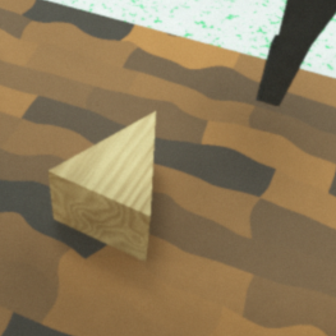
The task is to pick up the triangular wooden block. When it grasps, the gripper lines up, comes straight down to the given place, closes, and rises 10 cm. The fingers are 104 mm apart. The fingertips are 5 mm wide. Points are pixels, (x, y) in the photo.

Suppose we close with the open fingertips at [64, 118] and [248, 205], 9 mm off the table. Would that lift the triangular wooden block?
Yes.
